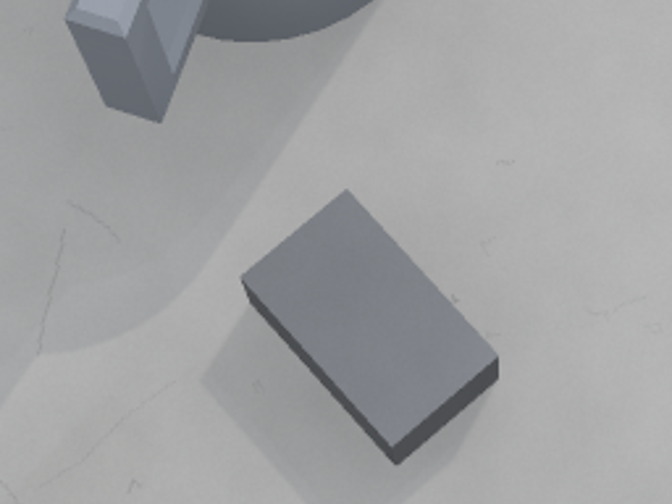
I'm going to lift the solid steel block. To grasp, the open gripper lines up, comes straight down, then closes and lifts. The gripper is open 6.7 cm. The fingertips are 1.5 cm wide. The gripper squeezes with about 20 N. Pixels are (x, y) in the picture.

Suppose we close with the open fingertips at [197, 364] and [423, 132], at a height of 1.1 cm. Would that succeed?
Yes.
